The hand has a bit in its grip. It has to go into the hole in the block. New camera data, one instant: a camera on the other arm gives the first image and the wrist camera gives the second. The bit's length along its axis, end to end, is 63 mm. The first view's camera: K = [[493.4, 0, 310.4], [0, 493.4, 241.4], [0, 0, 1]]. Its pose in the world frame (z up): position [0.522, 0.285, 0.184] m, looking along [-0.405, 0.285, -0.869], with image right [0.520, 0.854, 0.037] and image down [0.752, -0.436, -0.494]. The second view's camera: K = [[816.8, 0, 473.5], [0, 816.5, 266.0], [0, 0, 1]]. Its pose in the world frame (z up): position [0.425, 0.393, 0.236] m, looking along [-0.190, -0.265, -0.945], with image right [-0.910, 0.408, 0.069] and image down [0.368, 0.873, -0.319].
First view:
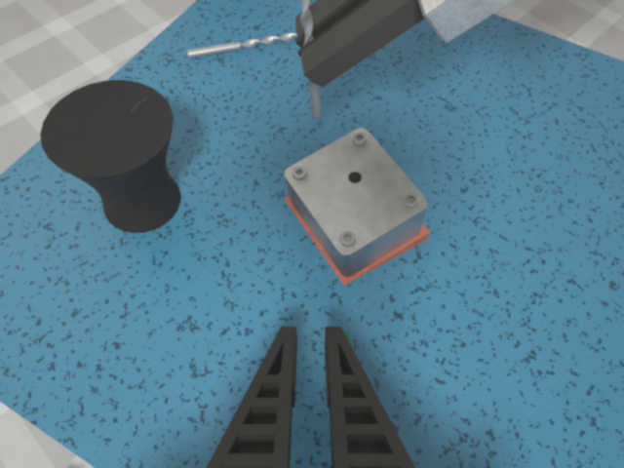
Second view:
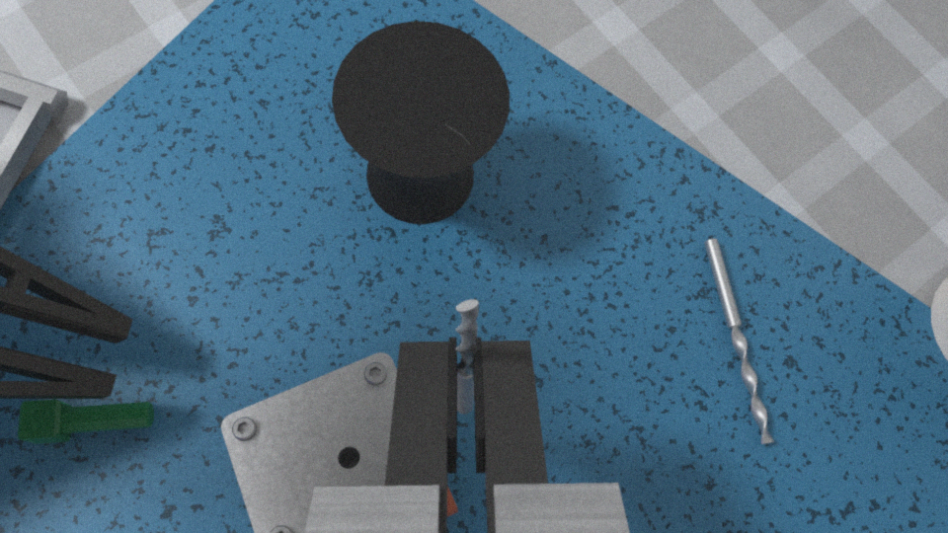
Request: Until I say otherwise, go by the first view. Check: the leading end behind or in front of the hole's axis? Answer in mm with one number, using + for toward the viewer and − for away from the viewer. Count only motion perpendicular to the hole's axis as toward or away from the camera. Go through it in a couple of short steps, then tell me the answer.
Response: The first view: leading end at x=316, y=114, hole at x=354, y=177
The second view: leading end at x=464, y=406, hole at x=349, y=457
Let g be the gap along the axis, d the offset away from the first view's camera, and s the offset to the right in the first view
s ≈ -13.3 mm
In the first view it looks 26.3 mm out along the axis: 0.54 g + 0.84 d + 0.05 s = 26.3
In the second view it looks -3.6 mm out along the axis: 0.27 g - 0.57 d - 0.78 s = -3.6
Solving: g = 6.8 mm, d = 27.7 mm
Answer: -27.7
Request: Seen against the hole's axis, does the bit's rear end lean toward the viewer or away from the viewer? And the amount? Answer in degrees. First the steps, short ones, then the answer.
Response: Leading end at x=316, y=114
50 mm back along its center line: x=305, y=10
If it were straight, that would be at x=303, y=12
The difference has a component of 1.5 px away from the viewer
At about 2.2 px/mm, that's 1.5 / 2.2 = 0.7 mm
Its rear end leans asin(0.7 / 50) = 1° that way, so its leading end points toward the viewer
Answer: 1 degree away
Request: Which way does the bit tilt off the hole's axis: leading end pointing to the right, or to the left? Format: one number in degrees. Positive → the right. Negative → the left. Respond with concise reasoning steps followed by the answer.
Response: Leading end at x=316, y=114
50 mm back along its center line: x=305, y=10
If it were straight, that would be at x=303, y=12
The difference has a component of 1.7 px to the right
At about 3.12 px/mm, that's 1.7 / 3.12 = 0.5 mm
Its rear end leans asin(0.5 / 50) = 1° that way, so its leading end points to the left
Answer: -1
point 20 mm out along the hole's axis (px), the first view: x=354, y=147
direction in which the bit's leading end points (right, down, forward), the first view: [0.08, 0.43, 0.90]
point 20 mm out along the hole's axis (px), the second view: x=337, y=436
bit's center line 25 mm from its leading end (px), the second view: x=465, y=374
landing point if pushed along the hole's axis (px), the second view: x=464, y=414
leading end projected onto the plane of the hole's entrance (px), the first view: x=318, y=124
